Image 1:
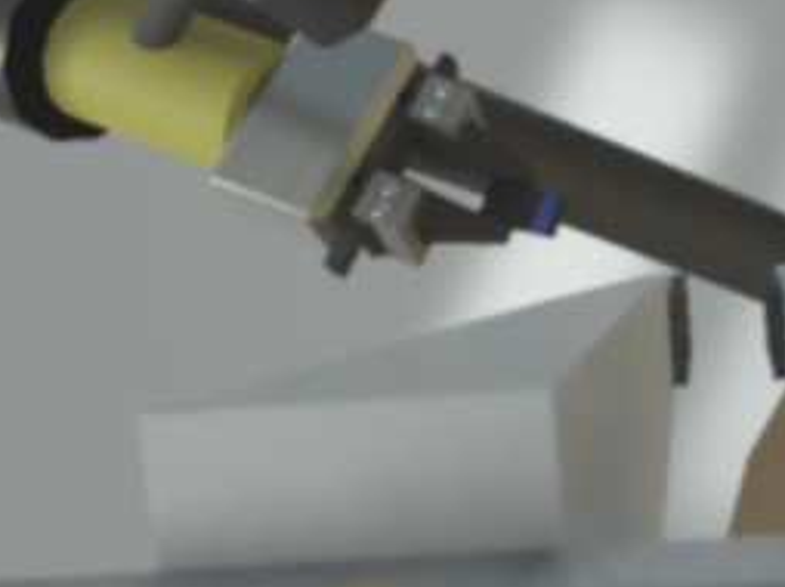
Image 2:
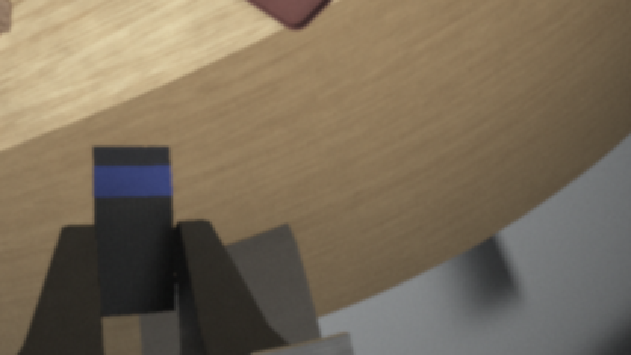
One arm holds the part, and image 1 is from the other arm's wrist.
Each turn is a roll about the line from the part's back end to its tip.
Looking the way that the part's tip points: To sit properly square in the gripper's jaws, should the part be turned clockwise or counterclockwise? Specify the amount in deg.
Counterclockwise, 7 degrees
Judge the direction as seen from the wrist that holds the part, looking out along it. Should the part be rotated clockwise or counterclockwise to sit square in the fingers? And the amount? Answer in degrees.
Counterclockwise, 7 degrees
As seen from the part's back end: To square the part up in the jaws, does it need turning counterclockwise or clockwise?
Counterclockwise
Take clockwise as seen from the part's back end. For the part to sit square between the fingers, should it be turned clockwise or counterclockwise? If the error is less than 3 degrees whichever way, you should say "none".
Counterclockwise
